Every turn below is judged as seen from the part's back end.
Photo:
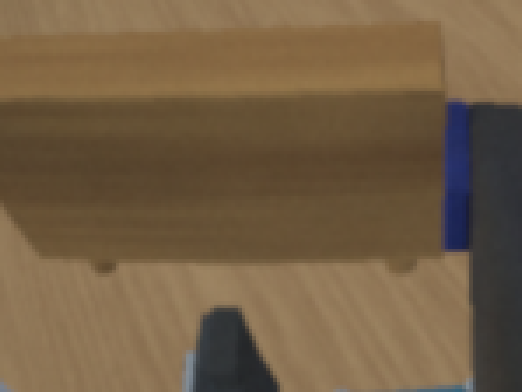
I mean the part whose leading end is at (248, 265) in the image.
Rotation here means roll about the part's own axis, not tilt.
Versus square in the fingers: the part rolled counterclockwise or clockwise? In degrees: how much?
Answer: 4° counterclockwise
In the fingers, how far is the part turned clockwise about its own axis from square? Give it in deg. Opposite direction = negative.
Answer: -4
